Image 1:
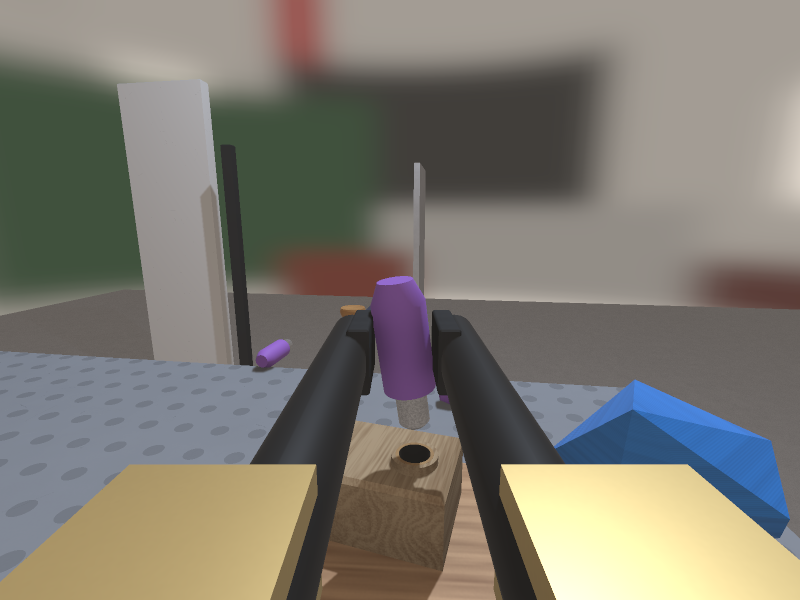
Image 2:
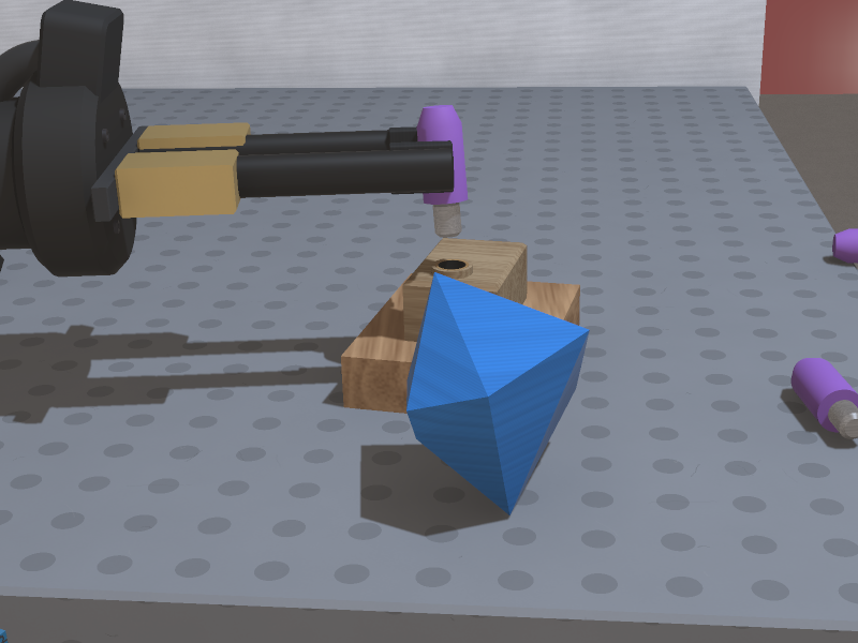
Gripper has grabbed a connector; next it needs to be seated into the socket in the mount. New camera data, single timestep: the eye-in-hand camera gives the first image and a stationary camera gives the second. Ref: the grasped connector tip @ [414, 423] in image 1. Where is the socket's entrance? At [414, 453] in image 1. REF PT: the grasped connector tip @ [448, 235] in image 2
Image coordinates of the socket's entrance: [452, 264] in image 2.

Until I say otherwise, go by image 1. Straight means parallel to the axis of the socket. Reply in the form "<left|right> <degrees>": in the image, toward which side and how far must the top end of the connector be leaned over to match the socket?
right 8

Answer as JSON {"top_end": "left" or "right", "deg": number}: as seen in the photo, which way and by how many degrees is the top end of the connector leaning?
{"top_end": "left", "deg": 8}

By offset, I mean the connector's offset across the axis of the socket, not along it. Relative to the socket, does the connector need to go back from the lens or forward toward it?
Back from the lens, 1.0 mm.

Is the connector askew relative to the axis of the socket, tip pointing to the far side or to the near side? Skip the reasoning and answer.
far side
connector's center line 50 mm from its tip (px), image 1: [394, 281]
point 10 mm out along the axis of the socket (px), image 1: [414, 427]
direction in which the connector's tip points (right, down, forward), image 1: [0.13, 0.96, 0.26]
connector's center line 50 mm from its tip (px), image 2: [437, 107]
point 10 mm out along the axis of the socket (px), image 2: [451, 240]
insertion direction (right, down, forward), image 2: [0.03, 0.93, 0.37]
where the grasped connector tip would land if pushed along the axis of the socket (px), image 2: [449, 264]
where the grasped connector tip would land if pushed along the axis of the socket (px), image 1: [414, 455]
